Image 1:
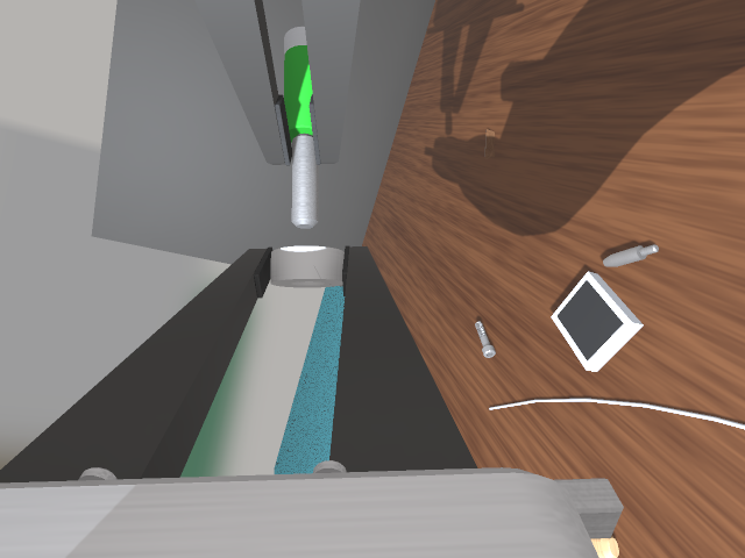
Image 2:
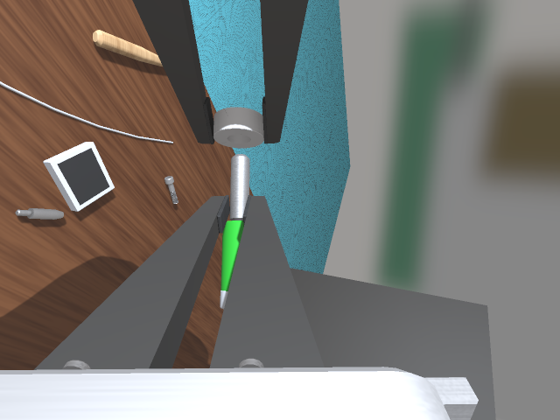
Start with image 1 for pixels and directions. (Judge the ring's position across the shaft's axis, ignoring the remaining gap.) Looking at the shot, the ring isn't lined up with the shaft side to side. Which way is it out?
Right
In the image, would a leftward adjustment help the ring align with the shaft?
Yes
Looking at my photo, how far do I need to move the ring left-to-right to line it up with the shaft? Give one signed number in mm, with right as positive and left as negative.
-1.4 mm
